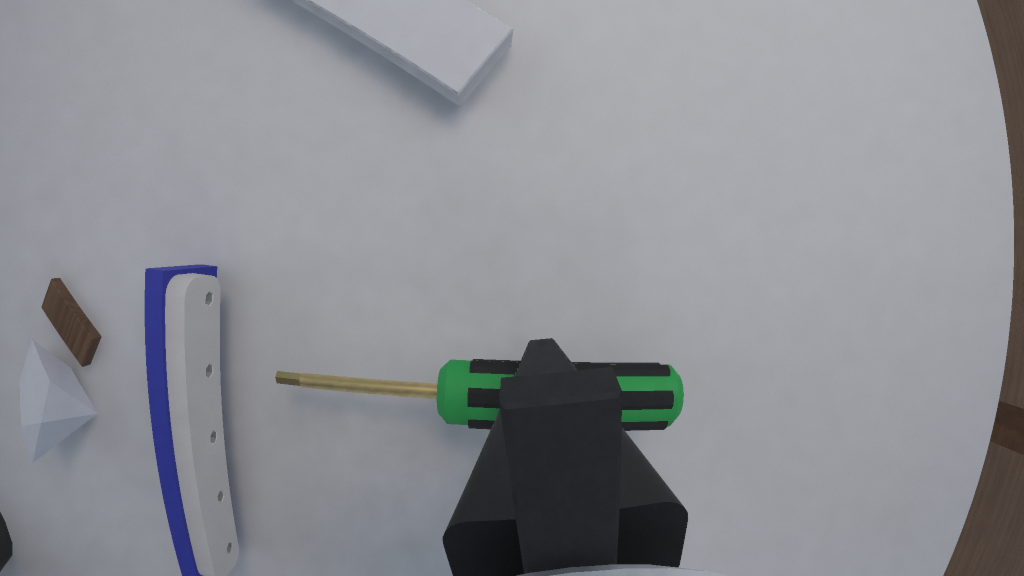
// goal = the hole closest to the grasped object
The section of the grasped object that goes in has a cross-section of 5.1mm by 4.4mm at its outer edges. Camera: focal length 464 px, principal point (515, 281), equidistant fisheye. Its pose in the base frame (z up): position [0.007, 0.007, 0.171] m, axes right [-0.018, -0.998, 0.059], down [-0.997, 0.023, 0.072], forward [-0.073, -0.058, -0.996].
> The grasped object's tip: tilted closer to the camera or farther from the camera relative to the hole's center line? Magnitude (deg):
4° farther

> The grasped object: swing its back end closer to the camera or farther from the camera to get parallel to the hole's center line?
Farther

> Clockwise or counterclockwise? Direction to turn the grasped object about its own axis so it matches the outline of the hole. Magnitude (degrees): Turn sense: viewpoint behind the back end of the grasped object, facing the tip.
Can't tell exactly from this view: somewhere between 22° clockwise and 11° counterclockwise. A closer look or another angle would help.

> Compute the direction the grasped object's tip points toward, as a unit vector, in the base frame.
[0.05, 1.00, -0.05]

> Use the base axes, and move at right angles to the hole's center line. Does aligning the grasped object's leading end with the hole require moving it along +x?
No

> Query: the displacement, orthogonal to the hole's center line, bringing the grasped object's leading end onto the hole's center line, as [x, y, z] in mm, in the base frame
[-4.1, 0.5, -3.4]

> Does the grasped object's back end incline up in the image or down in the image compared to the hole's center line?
Up

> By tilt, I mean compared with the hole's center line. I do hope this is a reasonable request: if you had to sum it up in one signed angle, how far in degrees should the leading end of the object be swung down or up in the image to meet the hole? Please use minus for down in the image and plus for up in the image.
+3°

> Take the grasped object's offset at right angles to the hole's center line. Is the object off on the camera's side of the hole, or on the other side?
the camera's side

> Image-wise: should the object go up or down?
Down

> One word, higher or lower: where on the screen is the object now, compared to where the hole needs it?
higher
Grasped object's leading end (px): (277, 377)
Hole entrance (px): (209, 371)
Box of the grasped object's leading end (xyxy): [274, 370, 281, 383]
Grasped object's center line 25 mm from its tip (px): (341, 383)
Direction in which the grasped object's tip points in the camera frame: [-1.00, -0.04, -0.01]

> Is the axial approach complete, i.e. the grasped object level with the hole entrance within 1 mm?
No
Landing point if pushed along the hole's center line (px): (204, 362)
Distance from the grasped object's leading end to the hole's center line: 5 mm
